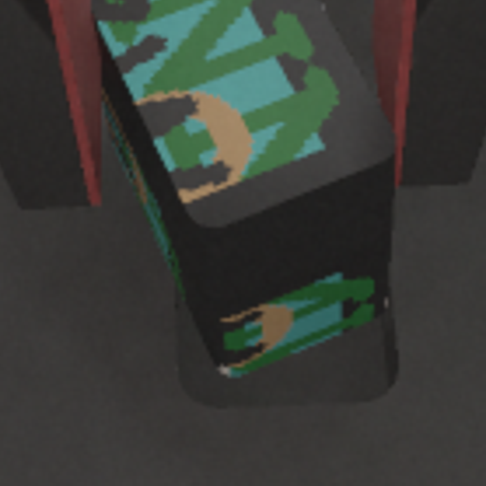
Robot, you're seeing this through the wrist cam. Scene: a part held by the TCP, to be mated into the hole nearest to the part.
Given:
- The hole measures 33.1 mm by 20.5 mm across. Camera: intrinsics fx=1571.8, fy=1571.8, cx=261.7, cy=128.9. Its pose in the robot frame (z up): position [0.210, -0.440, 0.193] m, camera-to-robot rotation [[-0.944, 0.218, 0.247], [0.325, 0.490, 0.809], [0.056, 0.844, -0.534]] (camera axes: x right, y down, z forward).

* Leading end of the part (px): (244, 214)
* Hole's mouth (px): (280, 244)
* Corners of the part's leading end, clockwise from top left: (104, 125), (264, 64), (396, 309), (222, 383)
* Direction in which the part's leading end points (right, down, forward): [0.04, 0.53, 0.84]
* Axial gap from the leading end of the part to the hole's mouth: 6 mm
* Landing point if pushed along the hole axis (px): (243, 244)
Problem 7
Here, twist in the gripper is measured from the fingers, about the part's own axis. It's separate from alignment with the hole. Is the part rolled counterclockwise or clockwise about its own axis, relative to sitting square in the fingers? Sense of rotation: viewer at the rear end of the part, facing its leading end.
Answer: Counterclockwise
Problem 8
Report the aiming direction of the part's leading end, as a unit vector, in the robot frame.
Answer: [0.28, 0.96, 0.00]
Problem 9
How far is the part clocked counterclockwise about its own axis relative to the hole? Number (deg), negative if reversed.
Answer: +20
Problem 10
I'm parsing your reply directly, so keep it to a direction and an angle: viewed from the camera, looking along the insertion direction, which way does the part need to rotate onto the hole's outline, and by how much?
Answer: clockwise 20°
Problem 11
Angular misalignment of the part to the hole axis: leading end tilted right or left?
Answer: Right
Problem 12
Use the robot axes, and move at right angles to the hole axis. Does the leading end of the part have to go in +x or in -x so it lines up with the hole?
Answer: -x
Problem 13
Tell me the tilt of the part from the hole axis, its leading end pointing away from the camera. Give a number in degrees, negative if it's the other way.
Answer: 0
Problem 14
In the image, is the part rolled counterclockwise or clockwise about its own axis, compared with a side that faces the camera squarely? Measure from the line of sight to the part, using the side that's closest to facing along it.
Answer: Counterclockwise
